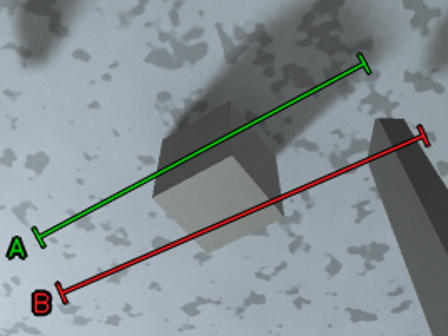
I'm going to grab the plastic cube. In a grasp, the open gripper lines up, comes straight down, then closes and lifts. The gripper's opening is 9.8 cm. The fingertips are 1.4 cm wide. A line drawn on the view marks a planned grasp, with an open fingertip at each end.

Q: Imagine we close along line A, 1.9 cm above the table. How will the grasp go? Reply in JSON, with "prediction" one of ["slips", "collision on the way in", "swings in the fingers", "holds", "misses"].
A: {"prediction": "holds"}
